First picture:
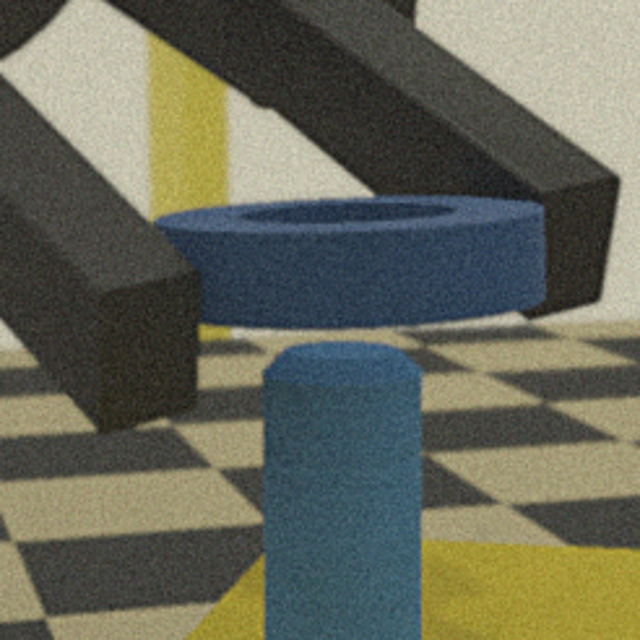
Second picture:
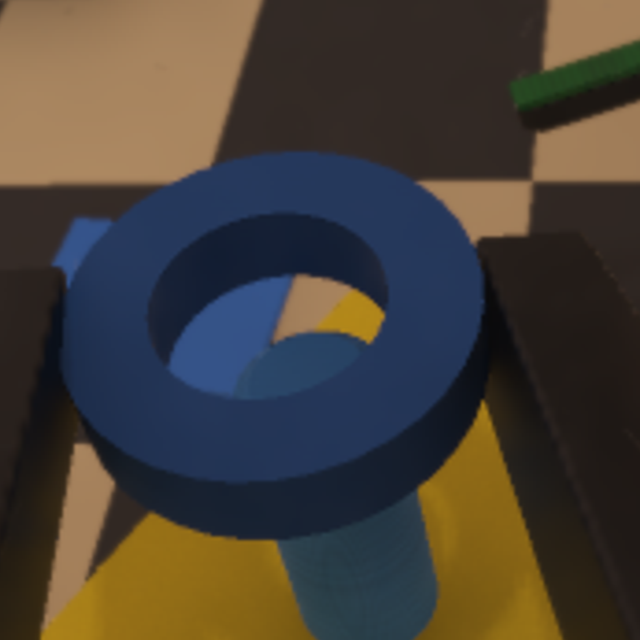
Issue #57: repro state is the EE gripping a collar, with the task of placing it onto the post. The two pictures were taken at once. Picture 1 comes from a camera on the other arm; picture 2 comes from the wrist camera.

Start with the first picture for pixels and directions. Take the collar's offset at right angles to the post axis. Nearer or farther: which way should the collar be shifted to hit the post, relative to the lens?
Nearer
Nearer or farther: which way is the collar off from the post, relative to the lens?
Farther
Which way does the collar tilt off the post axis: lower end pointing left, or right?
Right
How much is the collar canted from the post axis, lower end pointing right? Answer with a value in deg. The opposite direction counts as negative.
2
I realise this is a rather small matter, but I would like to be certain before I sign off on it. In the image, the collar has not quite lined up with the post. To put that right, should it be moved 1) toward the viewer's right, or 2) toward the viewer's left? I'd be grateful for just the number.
2
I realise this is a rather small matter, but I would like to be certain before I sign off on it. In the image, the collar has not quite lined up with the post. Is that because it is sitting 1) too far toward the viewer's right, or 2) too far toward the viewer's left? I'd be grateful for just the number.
1
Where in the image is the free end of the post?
x=341, y=349
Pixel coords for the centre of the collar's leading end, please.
x=351, y=302
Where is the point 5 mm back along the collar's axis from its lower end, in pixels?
x=349, y=248
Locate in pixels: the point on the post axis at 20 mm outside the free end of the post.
x=340, y=132
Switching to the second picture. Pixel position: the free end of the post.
x=308, y=379
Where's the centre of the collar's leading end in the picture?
x=281, y=363
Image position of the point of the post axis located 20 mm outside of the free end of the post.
x=265, y=225
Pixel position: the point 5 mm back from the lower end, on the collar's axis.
x=272, y=326
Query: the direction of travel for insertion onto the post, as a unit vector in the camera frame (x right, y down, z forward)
[0.22, 0.71, 0.66]
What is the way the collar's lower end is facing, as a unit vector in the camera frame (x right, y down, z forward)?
[0.19, 0.71, 0.68]
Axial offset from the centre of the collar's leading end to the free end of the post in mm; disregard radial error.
4.2 mm
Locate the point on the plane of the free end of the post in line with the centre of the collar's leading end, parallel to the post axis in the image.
x=290, y=393
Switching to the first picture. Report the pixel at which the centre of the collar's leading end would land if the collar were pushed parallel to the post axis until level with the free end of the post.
x=351, y=346
